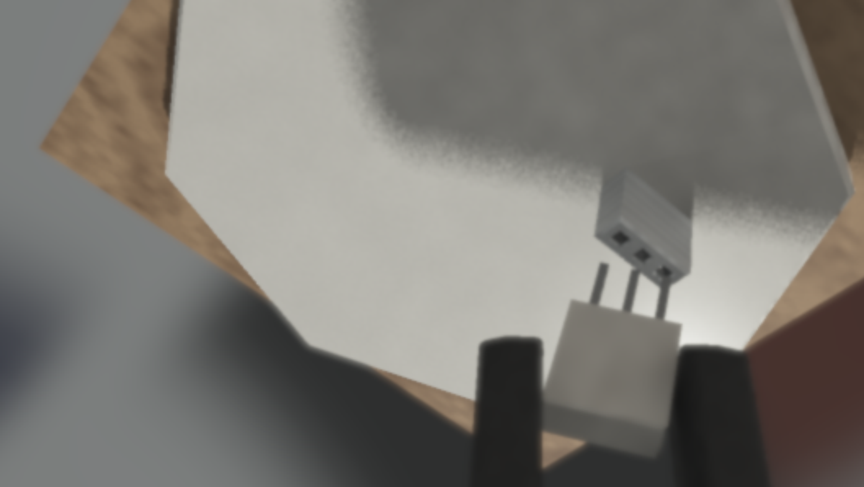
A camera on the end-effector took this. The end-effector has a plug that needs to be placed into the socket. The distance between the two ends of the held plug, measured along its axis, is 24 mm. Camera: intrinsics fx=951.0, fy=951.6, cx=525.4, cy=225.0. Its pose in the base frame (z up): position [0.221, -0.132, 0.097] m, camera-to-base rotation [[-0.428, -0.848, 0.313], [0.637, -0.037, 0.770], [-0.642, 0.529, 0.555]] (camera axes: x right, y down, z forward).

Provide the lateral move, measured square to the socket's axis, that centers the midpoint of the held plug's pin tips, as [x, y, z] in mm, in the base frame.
[-1.0, 1.0, 0.7]

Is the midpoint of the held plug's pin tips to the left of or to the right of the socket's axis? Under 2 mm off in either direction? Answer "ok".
ok

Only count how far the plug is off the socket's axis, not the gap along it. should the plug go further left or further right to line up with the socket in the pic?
further right

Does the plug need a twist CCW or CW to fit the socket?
It needs a 35.7° twist CW.

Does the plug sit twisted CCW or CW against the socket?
It sits twisted 35.7° CCW.

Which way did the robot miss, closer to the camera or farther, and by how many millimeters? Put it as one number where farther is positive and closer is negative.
-1.5 mm

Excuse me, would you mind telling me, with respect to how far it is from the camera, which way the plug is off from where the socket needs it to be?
Too near the camera

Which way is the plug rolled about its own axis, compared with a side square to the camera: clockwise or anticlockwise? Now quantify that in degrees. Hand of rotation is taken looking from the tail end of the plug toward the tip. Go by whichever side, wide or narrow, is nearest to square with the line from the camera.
0.6° anticlockwise

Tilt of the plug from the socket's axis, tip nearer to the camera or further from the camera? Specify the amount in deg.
4.0° further

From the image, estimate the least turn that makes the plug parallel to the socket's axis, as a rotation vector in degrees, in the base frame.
[0, 0, -6]

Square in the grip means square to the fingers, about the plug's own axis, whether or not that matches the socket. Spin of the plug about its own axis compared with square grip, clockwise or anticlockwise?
Clockwise

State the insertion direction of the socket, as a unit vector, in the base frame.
[0.70, 0.71, 0.00]
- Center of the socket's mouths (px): x=642, y=257
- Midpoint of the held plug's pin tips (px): x=635, y=273
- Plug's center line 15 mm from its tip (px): x=614, y=364
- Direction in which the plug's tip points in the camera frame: [0.23, -0.56, 0.80]
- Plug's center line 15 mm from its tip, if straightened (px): x=625, y=373
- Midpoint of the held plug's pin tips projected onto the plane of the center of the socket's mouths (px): x=637, y=246
